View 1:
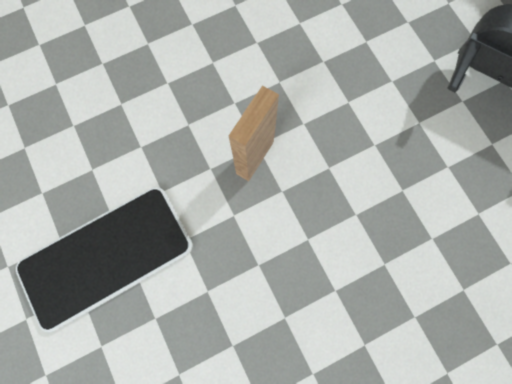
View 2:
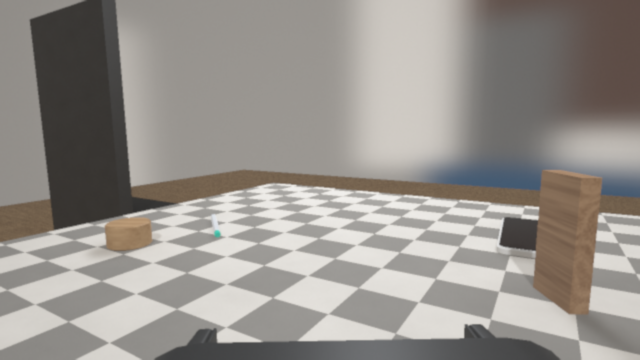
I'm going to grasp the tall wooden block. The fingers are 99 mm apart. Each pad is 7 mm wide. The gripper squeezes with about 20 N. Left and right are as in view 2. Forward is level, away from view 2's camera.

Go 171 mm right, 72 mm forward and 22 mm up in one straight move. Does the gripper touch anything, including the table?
No
